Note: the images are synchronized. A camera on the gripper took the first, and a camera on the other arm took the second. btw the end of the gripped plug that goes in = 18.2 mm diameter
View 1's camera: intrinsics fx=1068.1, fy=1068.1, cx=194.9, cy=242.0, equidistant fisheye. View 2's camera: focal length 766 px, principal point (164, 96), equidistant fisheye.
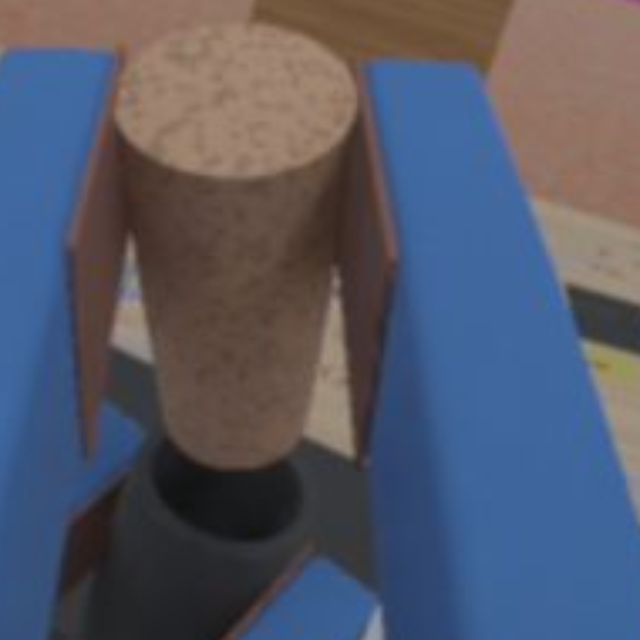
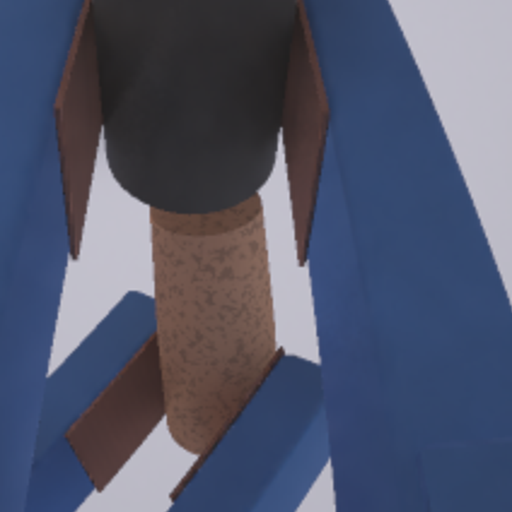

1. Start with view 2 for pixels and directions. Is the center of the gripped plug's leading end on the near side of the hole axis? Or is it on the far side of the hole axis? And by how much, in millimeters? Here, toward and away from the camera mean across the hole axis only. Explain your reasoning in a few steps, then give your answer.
View 2: tip at (205, 205), hole at (191, 149)
View 1: tip at (236, 406), hole at (228, 480)
Let g be the gap along the axis, d the offset away from view 2's camera, and s the offset to the right in view 2
s ≈ 2.2 mm
In view 2 it looks 7.8 mm out along the axis: 0.68 g - 0.73 d + 0.01 s = 7.8
In view 1 it looks 7.7 mm out along the axis: 0.72 g + 0.66 d + 0.2 s = 7.7
Solving: g = 10.7 mm, d = -0.7 mm
Answer: 0.7 mm to the near side
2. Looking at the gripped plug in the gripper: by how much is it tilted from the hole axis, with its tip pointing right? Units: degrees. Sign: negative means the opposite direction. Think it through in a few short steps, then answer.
Tip at (205, 205)
30 mm back along its center line: (218, 363)
If it were straight, that would be at (199, 314)
The difference has a component of 20.2 px right
At about 6.06 px/mm, that's 20.2 / 6.06 = 3.3 mm
Its back end leans asin(3.3 / 30) = 6° that way, so its tip points left
Answer: -6
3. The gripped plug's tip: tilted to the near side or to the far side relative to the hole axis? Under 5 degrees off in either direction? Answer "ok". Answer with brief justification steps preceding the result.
Tip at (205, 205)
30 mm back along its center line: (218, 363)
If it were straight, that would be at (199, 314)
The difference has a component of 54.1 px to the near side
At about 5.2 px/mm, that's 54.1 / 5.2 = 10.4 mm
Its back end leans asin(10.4 / 30) = 20° that way, so its tip points to the far side
Answer: Far side
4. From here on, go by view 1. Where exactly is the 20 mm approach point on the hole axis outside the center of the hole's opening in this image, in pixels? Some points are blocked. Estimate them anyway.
(283, 351)
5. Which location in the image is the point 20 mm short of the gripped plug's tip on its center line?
(236, 285)
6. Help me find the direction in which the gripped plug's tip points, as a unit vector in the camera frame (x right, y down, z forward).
[0.03, 0.69, 0.73]
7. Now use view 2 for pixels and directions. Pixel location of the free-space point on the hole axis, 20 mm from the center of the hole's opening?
(188, 240)
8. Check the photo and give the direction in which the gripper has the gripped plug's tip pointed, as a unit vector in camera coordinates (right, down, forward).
[-0.10, -0.92, -0.38]
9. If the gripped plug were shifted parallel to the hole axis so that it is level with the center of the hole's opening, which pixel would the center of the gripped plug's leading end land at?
(208, 154)
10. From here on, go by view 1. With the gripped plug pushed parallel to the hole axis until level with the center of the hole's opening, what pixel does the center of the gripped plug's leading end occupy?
(209, 472)
